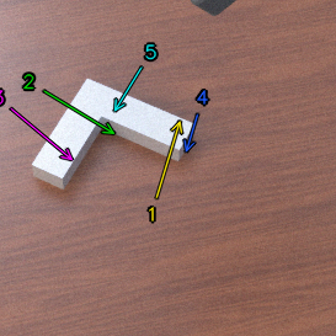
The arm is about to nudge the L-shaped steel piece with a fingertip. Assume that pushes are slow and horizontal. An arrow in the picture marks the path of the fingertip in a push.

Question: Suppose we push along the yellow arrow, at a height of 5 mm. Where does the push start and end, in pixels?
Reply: From [156, 197] to [179, 122]

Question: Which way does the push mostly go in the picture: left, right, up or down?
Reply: up

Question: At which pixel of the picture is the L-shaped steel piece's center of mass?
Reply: [106, 130]

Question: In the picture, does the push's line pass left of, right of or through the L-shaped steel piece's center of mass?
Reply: Right of it

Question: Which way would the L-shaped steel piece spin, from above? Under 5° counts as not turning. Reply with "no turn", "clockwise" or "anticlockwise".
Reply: anticlockwise
